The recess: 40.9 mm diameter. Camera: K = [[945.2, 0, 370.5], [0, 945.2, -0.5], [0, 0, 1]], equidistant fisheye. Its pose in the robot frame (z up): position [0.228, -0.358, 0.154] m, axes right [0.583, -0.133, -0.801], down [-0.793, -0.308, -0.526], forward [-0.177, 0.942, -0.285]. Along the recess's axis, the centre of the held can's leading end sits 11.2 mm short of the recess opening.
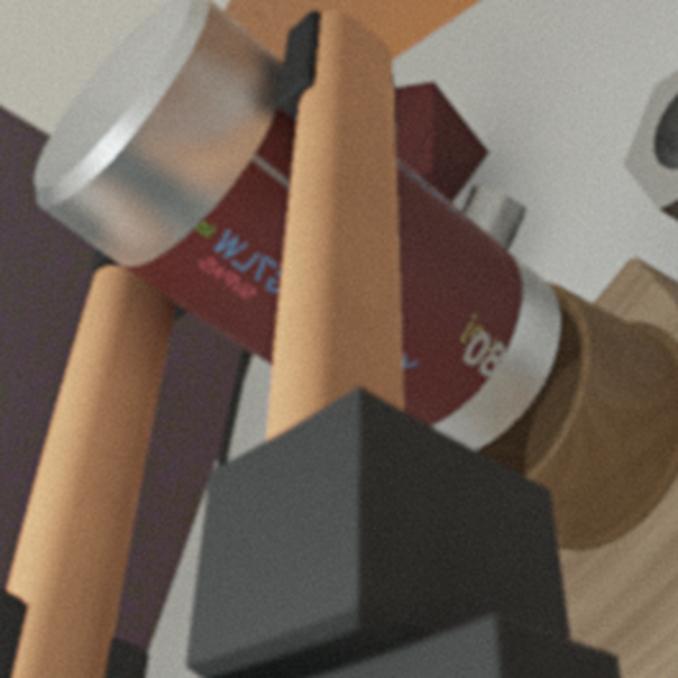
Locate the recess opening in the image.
[499, 390]
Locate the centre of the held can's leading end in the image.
[478, 364]
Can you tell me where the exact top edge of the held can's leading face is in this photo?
[527, 283]
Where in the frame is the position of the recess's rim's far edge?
[449, 367]
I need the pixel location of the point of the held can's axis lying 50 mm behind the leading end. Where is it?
[277, 220]
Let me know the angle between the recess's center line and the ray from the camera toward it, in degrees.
55 degrees
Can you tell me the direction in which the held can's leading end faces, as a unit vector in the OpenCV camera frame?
[0.69, 0.64, 0.35]
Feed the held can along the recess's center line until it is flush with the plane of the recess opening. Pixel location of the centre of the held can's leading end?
[522, 384]
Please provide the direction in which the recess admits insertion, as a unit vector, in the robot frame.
[0.00, 0.00, -1.00]
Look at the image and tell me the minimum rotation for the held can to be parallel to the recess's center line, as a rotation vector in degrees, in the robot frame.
[-2, -9, 0]
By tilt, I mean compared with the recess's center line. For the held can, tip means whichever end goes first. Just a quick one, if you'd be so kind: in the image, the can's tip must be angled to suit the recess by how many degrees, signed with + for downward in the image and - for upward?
-7°
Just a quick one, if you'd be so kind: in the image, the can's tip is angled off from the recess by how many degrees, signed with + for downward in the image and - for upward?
+7°
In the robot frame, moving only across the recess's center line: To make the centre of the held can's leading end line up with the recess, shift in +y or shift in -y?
+y
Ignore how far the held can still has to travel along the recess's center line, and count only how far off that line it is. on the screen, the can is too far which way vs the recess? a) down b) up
b
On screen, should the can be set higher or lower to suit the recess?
lower
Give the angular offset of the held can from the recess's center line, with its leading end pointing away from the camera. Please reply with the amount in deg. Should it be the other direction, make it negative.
7
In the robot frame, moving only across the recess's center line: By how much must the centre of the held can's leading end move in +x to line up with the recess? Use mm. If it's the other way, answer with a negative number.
-5.5
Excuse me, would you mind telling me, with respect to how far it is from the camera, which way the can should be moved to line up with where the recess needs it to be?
Farther from the camera
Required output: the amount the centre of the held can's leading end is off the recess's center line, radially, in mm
6.8 mm
